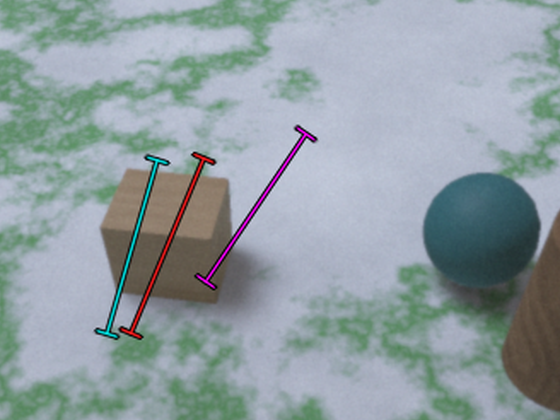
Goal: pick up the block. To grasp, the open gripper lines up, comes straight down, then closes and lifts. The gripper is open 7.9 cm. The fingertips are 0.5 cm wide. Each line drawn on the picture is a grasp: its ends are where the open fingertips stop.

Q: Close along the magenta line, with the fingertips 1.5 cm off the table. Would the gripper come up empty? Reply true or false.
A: true
